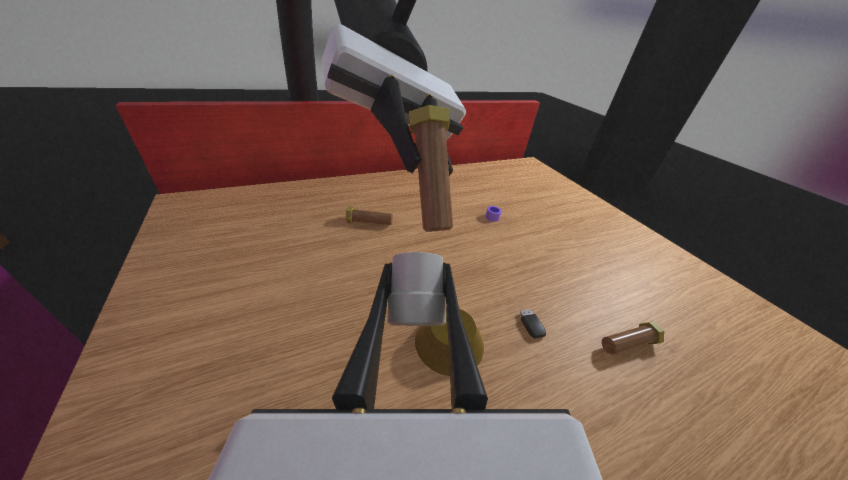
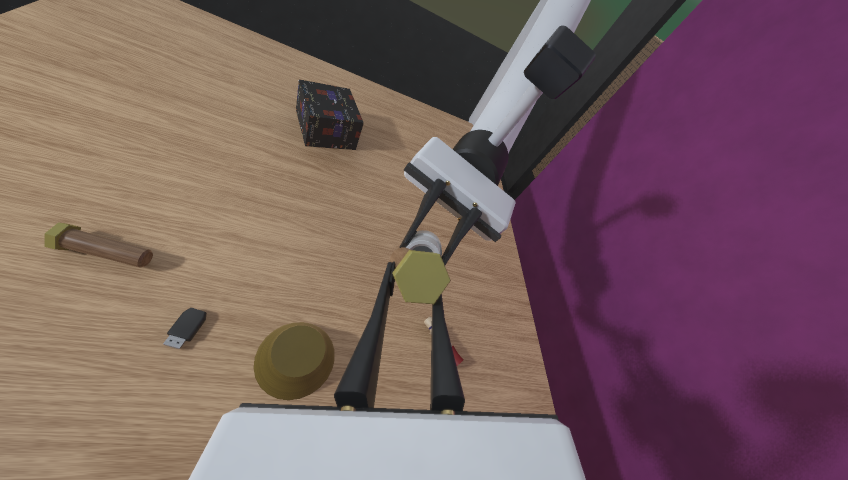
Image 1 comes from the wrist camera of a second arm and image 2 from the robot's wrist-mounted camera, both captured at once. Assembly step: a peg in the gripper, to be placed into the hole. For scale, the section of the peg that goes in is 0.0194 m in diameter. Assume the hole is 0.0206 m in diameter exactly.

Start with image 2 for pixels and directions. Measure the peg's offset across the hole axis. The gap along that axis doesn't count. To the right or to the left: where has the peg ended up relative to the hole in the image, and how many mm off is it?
To the left, 13.5 mm
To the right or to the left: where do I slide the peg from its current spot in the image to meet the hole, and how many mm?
To the right, 13.5 mm
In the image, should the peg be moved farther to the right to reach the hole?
Yes
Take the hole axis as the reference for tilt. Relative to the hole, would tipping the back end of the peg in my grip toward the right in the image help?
No
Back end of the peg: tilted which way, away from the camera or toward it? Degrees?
Toward the camera, 12°
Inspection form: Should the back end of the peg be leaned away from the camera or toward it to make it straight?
The back end should be leaned 12° away from the camera.
